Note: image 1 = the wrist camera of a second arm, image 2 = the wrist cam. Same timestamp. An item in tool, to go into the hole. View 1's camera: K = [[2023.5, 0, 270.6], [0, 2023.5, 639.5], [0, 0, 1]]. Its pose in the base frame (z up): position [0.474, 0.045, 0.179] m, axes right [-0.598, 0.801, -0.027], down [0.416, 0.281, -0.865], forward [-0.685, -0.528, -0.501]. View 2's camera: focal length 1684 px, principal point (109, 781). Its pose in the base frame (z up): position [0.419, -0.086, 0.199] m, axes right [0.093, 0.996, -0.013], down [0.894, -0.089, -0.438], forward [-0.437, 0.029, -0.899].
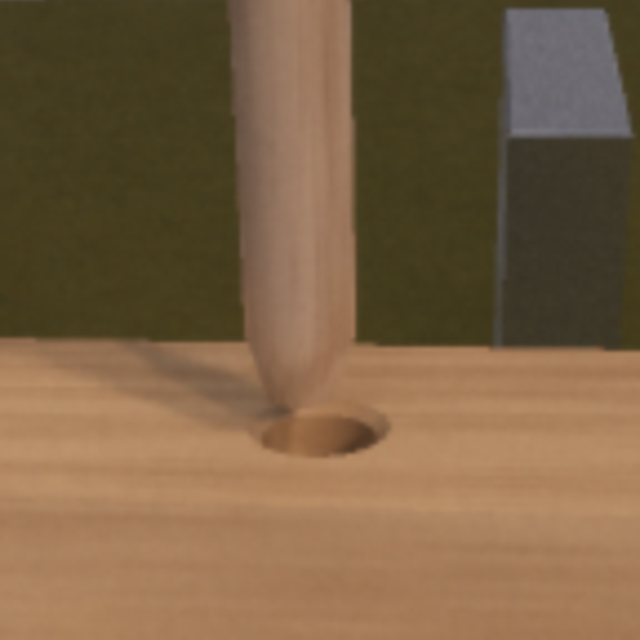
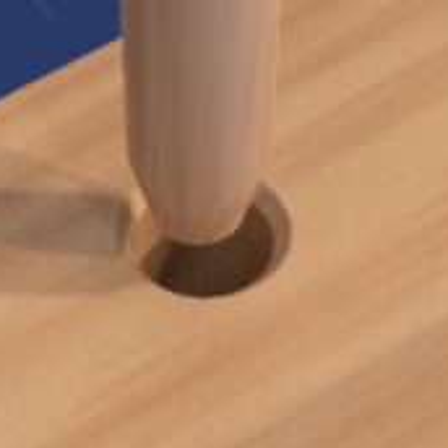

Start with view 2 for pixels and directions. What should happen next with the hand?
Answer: Shift the item 0.5 mm to the right and 1.8 mm away from the viewer. Then guide it straight in.

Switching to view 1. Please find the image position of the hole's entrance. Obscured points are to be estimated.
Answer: (318, 426)

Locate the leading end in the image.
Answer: (302, 394)

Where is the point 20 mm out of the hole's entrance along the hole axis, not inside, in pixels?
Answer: (315, 244)

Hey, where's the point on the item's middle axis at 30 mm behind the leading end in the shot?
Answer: (293, 106)

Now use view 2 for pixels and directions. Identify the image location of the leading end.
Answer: (197, 210)

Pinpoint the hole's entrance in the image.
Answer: (203, 230)

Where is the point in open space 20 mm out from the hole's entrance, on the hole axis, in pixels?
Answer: (213, 34)

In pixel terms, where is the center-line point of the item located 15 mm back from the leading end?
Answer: (199, 59)

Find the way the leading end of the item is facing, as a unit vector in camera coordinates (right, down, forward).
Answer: [0.04, 0.45, 0.89]

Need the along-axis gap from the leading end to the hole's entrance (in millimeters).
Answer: 4.1 mm

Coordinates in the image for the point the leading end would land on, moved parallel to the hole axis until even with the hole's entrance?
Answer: (196, 246)

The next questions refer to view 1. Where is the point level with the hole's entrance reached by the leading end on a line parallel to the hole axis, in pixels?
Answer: (303, 430)
